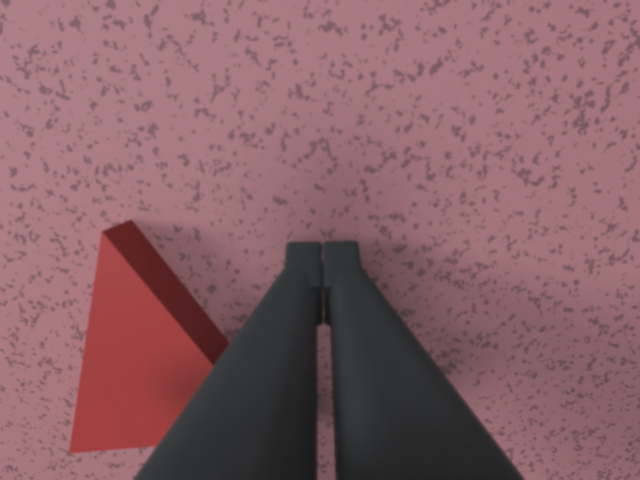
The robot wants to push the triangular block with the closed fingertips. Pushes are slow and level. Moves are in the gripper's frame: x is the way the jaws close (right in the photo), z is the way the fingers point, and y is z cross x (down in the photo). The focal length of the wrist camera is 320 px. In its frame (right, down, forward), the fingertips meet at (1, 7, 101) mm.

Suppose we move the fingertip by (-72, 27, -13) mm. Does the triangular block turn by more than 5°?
Yes.

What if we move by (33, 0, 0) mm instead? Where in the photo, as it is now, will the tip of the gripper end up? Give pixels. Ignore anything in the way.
(425, 261)
